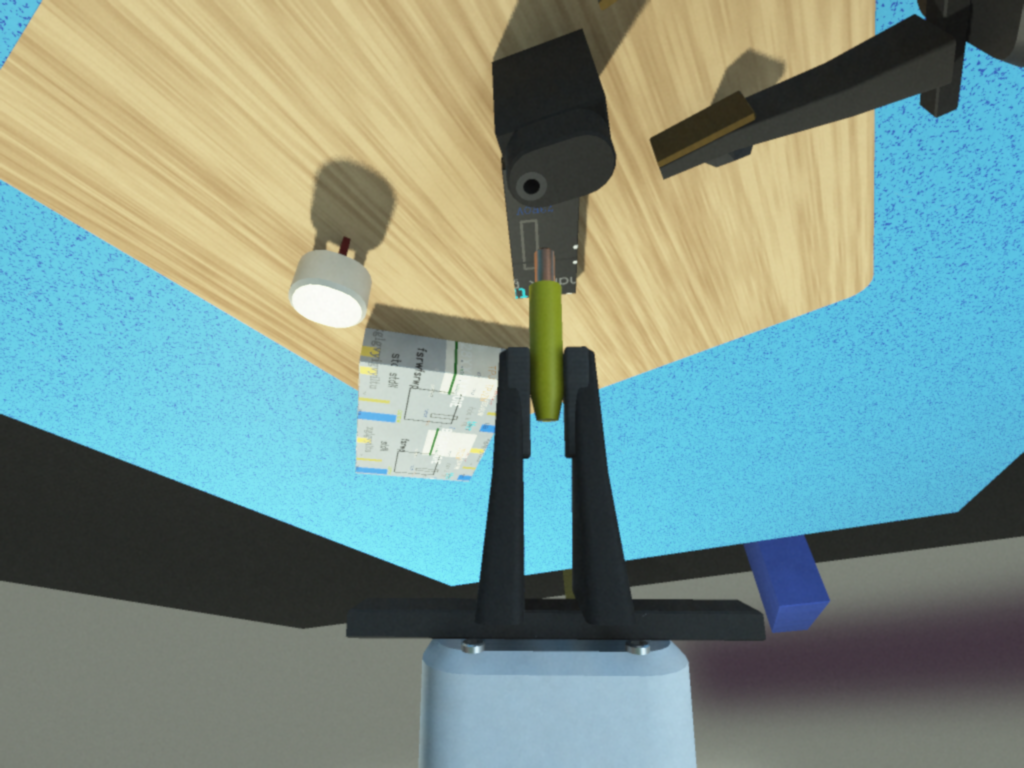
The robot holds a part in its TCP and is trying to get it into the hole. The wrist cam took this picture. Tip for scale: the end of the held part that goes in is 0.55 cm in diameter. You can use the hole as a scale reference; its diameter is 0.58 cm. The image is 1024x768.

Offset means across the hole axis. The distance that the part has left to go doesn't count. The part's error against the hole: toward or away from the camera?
Toward

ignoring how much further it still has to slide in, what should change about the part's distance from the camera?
make it farther

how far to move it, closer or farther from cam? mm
farther, 6 mm

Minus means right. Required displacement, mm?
2 mm

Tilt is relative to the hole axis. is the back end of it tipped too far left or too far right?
left

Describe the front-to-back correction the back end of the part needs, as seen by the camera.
Leaning toward the camera
